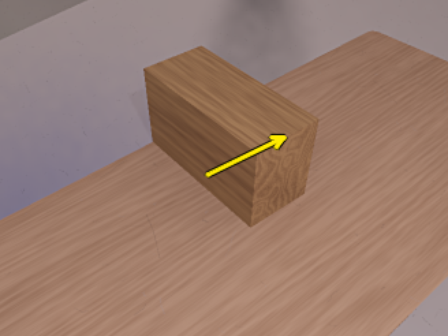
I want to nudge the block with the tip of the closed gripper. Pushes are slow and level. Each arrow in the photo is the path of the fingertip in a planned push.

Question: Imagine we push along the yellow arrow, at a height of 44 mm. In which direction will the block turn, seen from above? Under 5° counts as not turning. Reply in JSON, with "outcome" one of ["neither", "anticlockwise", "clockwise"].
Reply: {"outcome": "anticlockwise"}
